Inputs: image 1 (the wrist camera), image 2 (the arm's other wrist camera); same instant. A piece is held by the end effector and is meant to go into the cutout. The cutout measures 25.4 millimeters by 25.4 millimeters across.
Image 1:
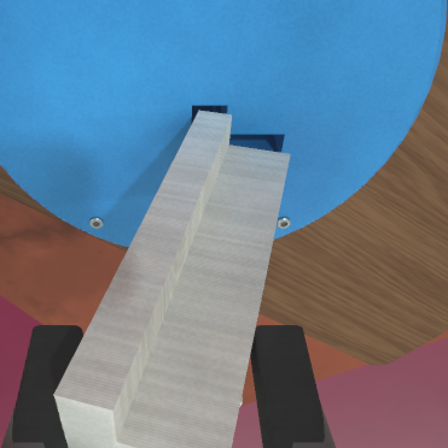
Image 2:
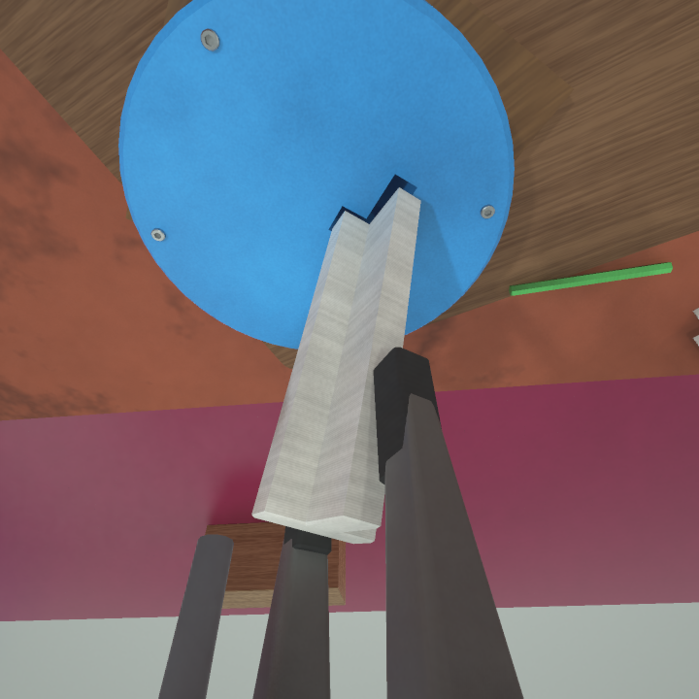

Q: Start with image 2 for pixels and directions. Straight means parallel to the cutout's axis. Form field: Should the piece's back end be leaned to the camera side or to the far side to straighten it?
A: The back end should be leaned 11° to the camera side.
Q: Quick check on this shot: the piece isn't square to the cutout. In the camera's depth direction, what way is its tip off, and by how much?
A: Toward the camera, 11°
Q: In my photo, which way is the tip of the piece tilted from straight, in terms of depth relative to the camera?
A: Toward the camera
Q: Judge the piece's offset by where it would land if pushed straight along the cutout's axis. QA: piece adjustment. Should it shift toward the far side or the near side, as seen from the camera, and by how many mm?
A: Far side, 1 mm
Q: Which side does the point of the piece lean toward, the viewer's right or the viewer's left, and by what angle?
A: The viewer's right, 12°
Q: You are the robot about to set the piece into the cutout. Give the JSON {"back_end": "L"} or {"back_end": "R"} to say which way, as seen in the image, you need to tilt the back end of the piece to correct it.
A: {"back_end": "R"}
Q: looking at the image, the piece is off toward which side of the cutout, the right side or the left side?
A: the right side
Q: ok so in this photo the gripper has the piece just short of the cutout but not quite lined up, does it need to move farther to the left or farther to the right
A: farther to the left
